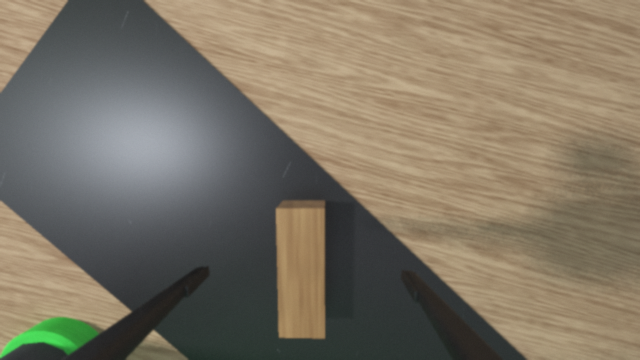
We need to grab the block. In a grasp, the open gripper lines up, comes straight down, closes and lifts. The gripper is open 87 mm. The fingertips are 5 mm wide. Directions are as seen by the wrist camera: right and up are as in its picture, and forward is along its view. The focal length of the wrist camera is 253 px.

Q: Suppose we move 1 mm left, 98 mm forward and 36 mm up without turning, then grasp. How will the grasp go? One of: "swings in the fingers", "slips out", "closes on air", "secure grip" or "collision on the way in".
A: closes on air
